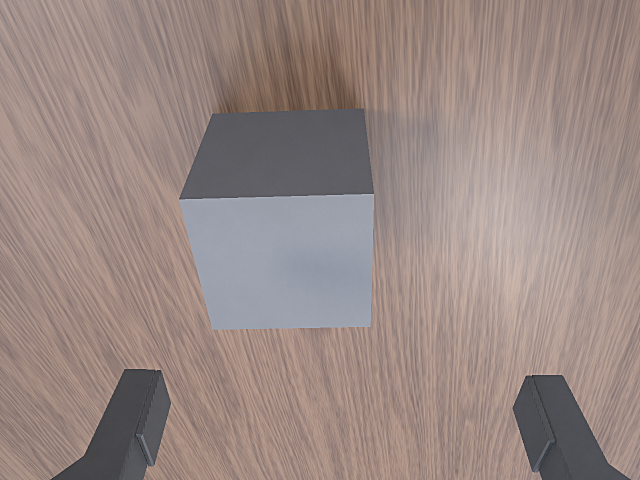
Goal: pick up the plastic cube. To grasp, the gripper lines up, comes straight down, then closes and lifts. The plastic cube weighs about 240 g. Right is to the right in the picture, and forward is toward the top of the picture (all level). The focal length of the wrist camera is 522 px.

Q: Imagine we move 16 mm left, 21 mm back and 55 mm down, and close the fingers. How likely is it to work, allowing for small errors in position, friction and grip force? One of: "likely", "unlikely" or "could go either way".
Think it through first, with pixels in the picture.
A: Open fingertips: (170, 297) and (422, 300)
Their height above the table: 67 mm
Way in: clear.
Between the pads: nothing. They close 2 mm short of it.
Answer: unlikely

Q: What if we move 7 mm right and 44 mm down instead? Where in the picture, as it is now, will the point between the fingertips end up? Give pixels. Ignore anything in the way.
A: (361, 279)

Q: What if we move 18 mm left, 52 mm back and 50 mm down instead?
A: (292, 360)

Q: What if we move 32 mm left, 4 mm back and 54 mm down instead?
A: (250, 267)
